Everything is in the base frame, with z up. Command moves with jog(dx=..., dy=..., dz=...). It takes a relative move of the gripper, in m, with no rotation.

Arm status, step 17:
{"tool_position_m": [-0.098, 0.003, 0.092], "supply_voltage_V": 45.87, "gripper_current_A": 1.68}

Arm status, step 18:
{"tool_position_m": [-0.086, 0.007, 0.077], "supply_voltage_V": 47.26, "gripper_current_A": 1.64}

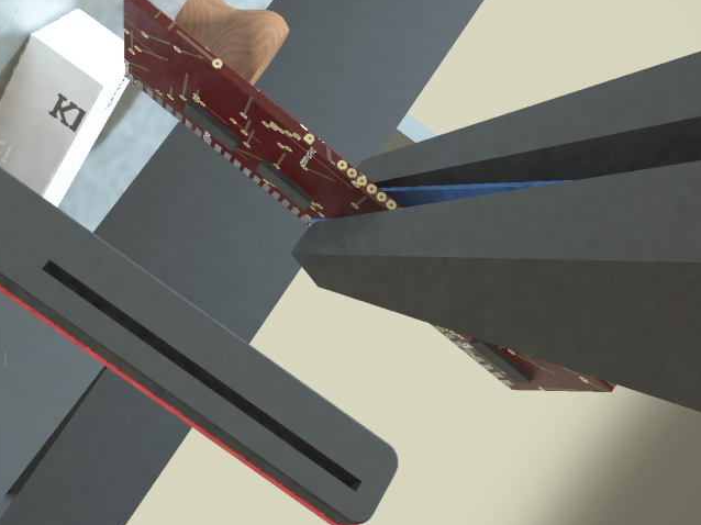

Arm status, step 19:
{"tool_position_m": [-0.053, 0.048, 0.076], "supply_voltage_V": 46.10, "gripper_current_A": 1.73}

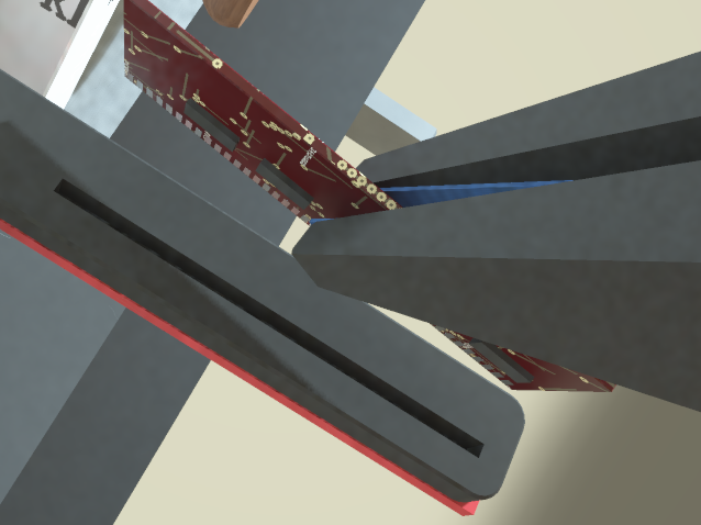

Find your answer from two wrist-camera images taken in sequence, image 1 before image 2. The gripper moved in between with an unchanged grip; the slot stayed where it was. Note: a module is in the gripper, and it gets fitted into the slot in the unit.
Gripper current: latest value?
1.73 A
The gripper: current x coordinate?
-0.053
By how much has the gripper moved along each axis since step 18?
[0.033, 0.041, -0.001]
